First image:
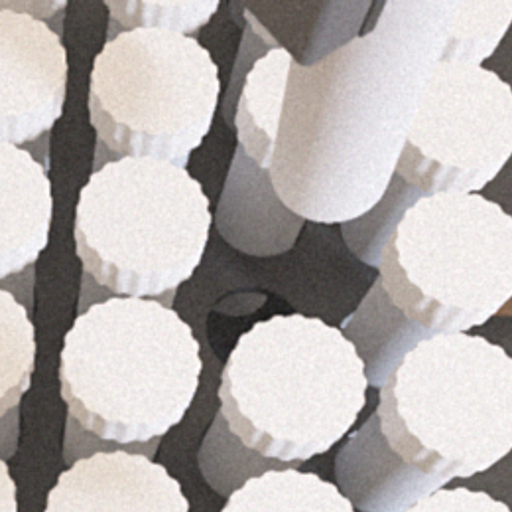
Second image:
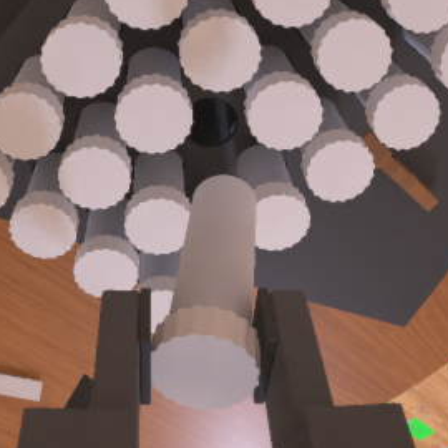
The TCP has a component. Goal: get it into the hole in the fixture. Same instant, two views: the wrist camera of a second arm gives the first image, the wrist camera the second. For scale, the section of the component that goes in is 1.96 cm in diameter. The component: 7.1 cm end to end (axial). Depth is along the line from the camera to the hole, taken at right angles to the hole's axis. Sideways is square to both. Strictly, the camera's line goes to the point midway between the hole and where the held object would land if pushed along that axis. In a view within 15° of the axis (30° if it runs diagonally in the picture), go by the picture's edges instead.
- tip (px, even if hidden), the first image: (328, 171)
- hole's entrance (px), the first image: (254, 330)
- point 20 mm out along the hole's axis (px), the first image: (276, 284)
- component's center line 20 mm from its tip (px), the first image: (350, 98)
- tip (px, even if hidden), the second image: (224, 201)
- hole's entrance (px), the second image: (210, 122)
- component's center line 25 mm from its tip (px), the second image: (219, 249)
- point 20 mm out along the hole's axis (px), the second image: (214, 147)
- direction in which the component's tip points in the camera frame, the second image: [0.16, -0.60, 0.79]
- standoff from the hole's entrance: 56.6 mm
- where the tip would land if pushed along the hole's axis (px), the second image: (210, 121)
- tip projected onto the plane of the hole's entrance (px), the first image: (252, 328)

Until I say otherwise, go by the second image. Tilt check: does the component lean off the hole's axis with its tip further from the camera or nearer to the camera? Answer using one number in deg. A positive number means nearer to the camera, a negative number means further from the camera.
-3

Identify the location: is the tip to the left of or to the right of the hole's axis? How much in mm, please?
right, 0.1 mm

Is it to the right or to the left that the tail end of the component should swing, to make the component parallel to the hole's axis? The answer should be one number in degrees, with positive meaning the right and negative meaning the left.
+9

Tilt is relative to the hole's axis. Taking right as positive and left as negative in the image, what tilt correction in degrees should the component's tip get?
-9°
